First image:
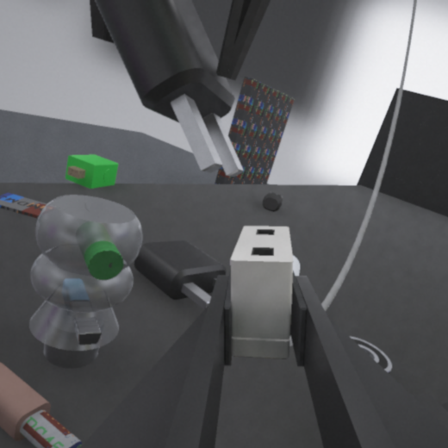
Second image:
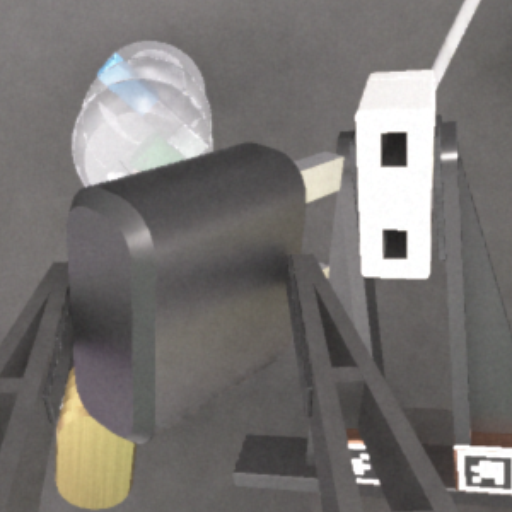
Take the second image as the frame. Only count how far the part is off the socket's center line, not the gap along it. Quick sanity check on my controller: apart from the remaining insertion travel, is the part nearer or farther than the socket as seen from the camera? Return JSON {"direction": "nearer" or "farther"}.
{"direction": "nearer"}
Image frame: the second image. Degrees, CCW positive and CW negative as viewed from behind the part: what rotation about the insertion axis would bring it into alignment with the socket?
7°
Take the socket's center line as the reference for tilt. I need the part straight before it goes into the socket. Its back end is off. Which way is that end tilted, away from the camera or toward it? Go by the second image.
Toward the camera.
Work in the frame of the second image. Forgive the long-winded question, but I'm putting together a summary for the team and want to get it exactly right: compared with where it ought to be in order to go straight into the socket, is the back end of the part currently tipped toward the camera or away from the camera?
Toward
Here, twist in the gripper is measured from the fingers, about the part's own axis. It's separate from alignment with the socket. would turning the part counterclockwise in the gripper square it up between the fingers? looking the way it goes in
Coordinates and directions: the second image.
yes
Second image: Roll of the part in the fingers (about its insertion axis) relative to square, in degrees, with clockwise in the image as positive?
6°
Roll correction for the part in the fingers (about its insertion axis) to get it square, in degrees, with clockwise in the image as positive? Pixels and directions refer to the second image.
-6°
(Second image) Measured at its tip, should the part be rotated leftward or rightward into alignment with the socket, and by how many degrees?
Leftward, 27°
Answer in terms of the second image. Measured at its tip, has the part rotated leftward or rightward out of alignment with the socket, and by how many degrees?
Rightward, 27°
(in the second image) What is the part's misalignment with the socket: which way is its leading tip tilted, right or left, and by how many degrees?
Right, 27 degrees
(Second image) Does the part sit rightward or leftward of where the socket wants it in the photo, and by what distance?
Leftward, 11.6 mm
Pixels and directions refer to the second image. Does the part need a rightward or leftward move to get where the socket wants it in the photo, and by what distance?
Rightward, 11.6 mm
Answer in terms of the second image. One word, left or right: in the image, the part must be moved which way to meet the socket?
right
